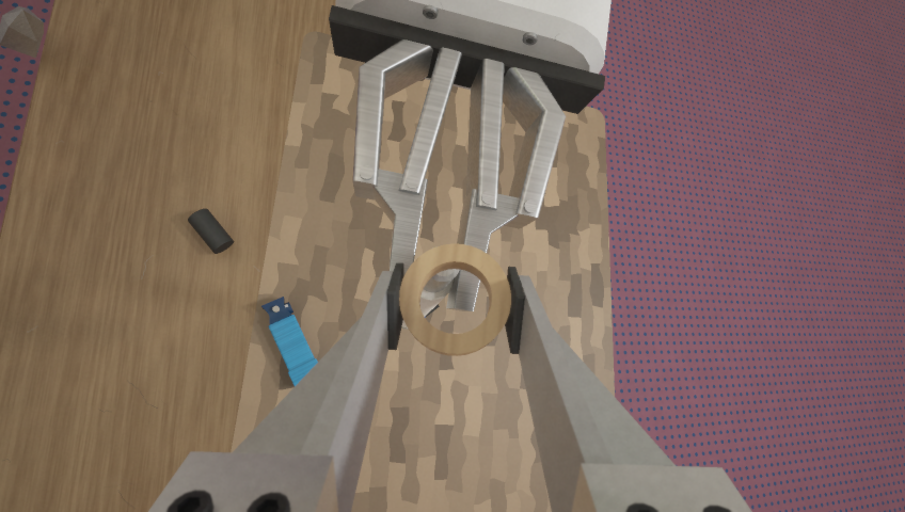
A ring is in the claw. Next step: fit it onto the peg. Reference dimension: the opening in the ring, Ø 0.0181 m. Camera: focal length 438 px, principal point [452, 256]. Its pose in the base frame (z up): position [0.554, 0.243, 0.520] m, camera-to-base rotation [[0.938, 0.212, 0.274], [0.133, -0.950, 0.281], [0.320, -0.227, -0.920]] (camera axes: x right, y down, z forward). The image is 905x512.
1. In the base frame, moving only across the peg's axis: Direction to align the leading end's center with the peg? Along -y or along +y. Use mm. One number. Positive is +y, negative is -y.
13.6

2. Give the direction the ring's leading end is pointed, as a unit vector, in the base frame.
[0.31, -0.01, -0.95]

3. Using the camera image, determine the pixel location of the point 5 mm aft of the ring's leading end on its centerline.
[455, 298]

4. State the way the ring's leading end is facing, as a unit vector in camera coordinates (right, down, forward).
[-0.02, 0.29, 0.96]

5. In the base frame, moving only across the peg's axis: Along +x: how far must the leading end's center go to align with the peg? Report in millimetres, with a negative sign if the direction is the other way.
-2.9

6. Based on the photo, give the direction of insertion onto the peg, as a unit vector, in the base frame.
[0.14, 0.00, -0.99]

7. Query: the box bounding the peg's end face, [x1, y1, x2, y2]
[429, 249, 456, 276]

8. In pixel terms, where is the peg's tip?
[442, 262]

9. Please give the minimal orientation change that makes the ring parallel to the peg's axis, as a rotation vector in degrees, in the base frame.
[1, 10, 0]

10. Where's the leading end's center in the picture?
[454, 302]

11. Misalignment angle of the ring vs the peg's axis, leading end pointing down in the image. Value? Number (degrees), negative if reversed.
2

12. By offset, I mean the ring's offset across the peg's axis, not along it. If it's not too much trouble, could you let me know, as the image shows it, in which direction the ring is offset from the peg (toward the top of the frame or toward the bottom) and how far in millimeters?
Toward the bottom of the frame, 13.9 mm

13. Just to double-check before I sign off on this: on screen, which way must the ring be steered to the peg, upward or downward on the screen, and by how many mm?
Upward, 13.9 mm

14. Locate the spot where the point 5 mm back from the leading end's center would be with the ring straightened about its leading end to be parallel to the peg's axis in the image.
[458, 299]

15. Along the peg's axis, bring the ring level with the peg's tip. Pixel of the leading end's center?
[446, 309]
